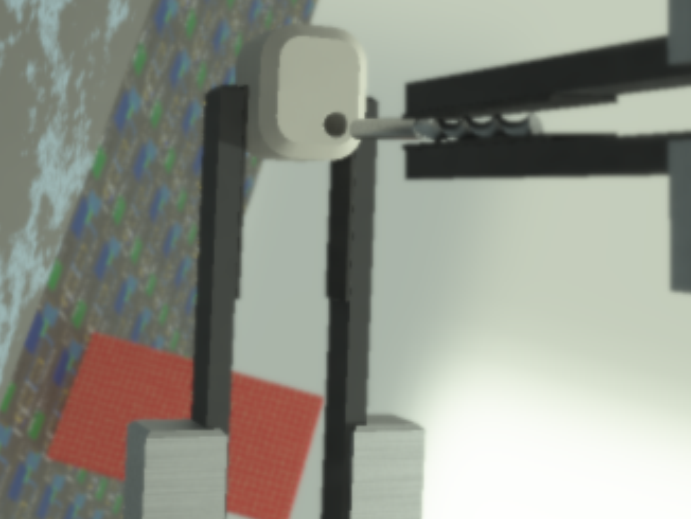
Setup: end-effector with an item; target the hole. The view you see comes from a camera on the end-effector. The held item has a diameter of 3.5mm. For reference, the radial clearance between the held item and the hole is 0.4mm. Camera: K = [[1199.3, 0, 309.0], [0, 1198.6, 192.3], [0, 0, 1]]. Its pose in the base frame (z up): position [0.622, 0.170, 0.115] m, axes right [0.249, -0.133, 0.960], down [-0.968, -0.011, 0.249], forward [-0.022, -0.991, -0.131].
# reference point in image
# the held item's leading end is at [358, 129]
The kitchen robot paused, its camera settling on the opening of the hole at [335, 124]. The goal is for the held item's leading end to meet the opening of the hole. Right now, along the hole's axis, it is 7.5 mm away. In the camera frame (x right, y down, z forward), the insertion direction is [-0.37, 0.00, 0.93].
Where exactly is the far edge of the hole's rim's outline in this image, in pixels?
[346, 123]

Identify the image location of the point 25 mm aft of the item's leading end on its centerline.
[421, 128]

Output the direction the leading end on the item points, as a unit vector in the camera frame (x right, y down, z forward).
[-0.33, -0.04, 0.94]

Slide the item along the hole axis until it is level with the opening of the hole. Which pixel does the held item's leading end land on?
[340, 131]

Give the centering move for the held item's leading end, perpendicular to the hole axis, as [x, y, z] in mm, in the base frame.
[0.9, 0.5, -1.1]

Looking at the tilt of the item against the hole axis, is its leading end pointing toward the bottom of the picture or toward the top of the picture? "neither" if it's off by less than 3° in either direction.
neither

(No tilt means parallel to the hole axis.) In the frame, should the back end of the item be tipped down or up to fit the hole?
up

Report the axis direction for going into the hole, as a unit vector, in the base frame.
[-0.11, -0.87, -0.48]

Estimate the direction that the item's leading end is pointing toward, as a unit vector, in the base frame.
[-0.06, -0.89, -0.45]

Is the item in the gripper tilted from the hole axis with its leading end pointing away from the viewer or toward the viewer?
Away

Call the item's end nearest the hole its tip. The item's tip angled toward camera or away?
away

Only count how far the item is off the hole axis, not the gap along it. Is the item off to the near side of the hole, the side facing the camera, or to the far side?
far

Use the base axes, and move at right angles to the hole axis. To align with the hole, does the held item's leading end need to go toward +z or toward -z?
-z
